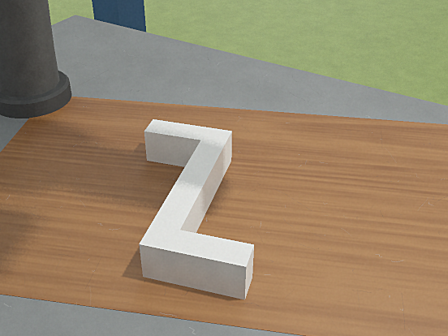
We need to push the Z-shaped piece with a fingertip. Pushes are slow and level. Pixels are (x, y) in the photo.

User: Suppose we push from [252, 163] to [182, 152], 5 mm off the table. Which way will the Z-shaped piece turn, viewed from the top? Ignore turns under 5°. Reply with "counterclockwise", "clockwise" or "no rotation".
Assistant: counterclockwise
